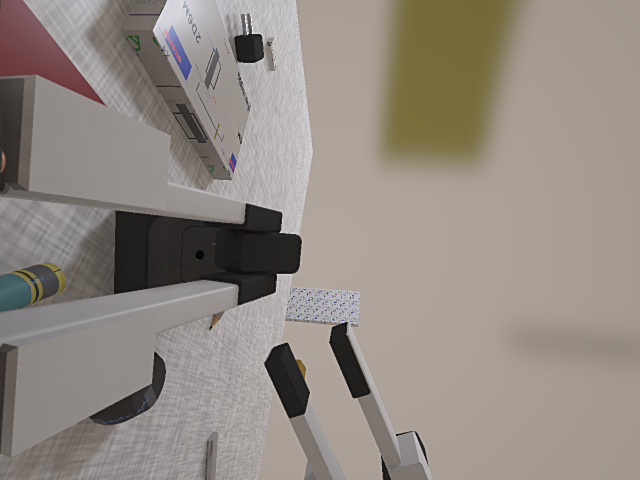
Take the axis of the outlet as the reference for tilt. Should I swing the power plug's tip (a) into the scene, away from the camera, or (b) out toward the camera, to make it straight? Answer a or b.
b

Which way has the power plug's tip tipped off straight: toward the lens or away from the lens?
Away from the lens, by 6°.

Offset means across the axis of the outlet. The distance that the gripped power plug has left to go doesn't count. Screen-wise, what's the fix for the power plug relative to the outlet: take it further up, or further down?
Take it further down on the screen.

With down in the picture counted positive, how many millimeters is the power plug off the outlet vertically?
-6.3 mm

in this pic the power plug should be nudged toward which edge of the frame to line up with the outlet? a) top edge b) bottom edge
b

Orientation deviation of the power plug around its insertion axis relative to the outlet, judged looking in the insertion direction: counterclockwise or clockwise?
clockwise

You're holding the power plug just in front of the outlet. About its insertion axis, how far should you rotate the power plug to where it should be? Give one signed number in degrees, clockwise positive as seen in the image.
-2°

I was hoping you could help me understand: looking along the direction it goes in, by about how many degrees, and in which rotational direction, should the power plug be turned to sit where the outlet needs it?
2° counterclockwise
